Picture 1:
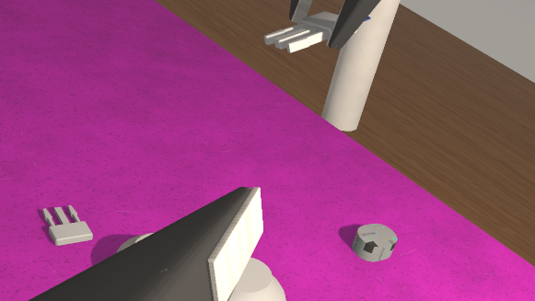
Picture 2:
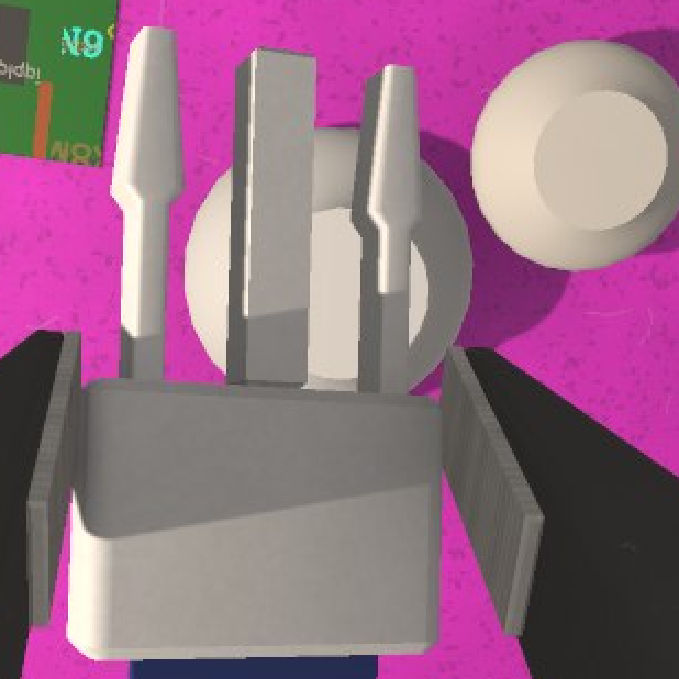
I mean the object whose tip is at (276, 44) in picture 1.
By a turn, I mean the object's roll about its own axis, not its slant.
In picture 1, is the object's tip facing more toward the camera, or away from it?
toward

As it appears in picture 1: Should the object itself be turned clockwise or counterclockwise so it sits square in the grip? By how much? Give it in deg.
clockwise, 15°
